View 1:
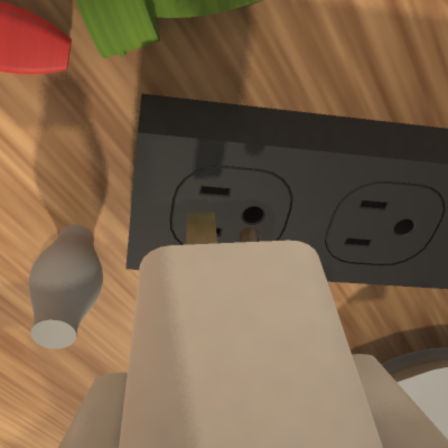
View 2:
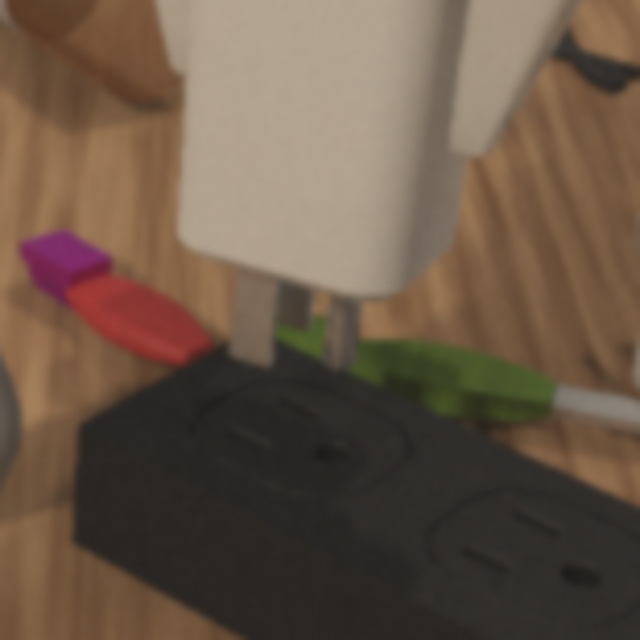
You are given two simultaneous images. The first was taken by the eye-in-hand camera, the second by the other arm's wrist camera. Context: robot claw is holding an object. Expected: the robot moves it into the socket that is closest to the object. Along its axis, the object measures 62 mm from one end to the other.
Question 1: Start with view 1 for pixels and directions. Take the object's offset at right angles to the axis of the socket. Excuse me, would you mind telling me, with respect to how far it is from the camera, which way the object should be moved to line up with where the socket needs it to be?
Farther from the camera
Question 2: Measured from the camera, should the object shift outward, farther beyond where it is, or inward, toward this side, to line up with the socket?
Outward
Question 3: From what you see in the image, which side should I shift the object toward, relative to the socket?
The right
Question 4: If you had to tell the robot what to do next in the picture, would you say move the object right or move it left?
I'd say move it right.
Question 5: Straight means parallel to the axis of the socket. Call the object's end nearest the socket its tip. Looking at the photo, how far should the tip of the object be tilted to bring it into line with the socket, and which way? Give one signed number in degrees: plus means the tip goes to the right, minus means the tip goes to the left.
-1.9°
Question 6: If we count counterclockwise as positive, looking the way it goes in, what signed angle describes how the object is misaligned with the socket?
10.4°
